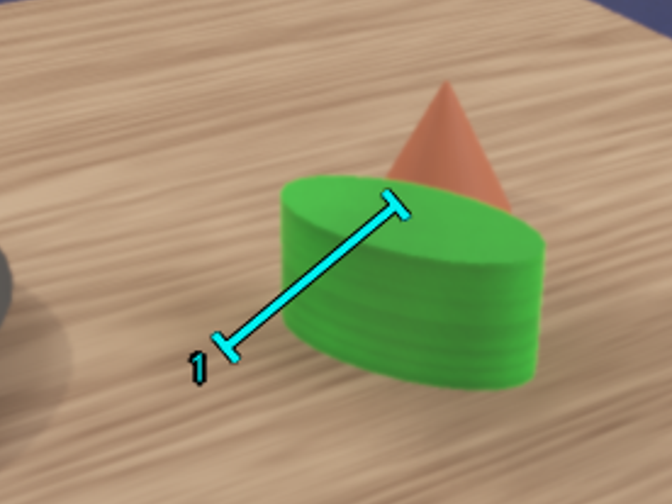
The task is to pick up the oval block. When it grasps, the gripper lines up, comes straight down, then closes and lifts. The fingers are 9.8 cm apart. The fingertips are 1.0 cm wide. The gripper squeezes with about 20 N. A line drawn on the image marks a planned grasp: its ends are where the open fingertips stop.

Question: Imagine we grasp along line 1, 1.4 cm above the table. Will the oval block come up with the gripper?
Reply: Yes
